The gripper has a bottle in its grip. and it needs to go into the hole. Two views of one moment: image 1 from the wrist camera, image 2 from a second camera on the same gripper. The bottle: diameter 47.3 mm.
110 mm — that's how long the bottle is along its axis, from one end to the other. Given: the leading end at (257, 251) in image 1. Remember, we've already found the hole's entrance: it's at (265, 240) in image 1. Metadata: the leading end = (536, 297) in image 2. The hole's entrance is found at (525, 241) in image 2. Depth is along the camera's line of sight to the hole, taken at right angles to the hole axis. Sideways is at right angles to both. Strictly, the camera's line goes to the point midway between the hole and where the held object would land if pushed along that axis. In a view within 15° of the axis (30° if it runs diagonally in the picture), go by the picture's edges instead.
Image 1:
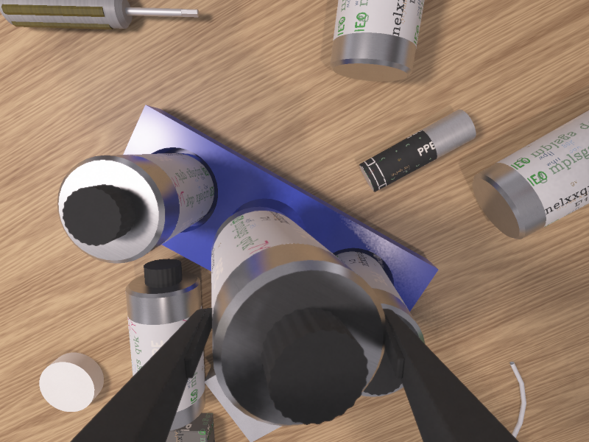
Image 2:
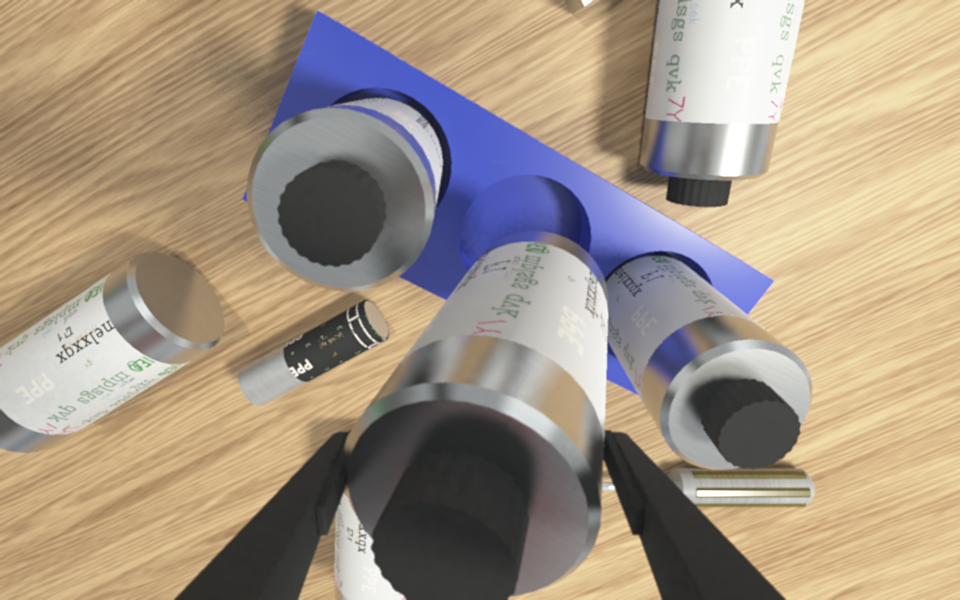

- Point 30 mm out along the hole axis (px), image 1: (259, 253)
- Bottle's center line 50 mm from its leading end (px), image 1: (274, 285)
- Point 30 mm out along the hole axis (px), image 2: (535, 264)
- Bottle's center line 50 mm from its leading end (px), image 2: (510, 370)
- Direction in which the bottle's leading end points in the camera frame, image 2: [0.23, -0.38, 0.90]
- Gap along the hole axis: 47 mm
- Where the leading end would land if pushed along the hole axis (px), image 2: (521, 255)
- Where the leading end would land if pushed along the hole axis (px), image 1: (267, 231)
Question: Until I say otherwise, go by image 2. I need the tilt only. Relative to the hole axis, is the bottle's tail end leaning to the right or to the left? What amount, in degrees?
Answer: Left, 14°
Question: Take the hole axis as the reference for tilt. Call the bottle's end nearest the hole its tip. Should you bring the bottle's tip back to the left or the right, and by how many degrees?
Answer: The left, 14°
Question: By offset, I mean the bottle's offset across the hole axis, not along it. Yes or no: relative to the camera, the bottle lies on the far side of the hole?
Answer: Yes
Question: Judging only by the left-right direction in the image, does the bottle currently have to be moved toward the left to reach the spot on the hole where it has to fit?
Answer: No
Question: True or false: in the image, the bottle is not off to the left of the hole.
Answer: False
